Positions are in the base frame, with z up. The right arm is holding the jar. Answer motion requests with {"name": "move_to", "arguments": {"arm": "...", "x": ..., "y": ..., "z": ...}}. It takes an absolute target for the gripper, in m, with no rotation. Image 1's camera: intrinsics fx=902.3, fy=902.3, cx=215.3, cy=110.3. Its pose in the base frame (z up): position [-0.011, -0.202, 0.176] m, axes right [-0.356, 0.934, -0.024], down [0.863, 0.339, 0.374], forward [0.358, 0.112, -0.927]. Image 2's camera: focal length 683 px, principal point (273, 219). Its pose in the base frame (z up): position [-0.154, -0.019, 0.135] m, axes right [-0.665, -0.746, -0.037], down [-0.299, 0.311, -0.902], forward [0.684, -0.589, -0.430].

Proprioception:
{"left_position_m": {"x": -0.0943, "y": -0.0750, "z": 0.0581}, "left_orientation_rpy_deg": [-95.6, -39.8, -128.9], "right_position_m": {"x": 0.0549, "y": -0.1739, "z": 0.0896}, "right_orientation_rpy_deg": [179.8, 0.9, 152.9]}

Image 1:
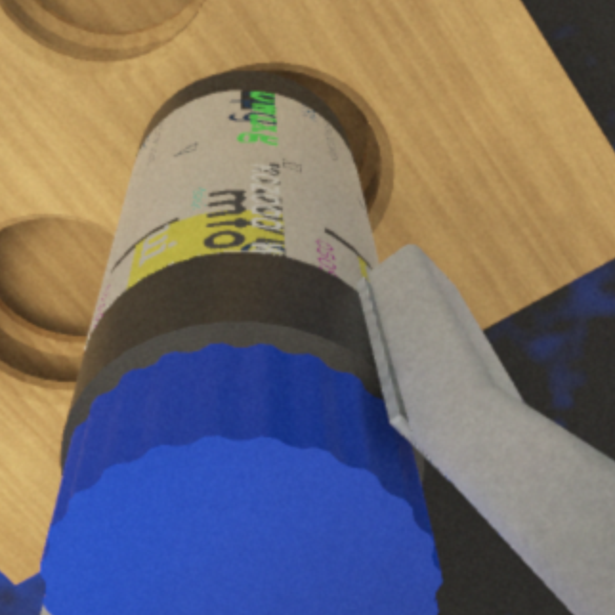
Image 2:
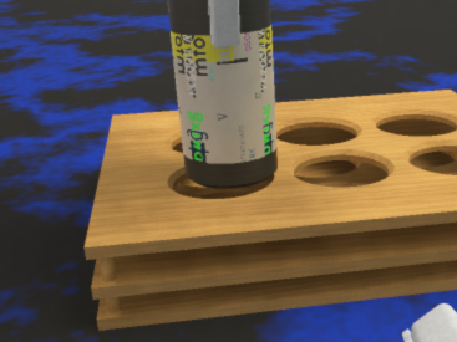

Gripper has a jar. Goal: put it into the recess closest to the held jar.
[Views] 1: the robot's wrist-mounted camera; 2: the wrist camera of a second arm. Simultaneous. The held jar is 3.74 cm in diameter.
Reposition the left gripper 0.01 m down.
{"name": "move_to", "arguments": {"arm": "left", "x": -0.0943, "y": -0.0750, "z": 0.0481}}
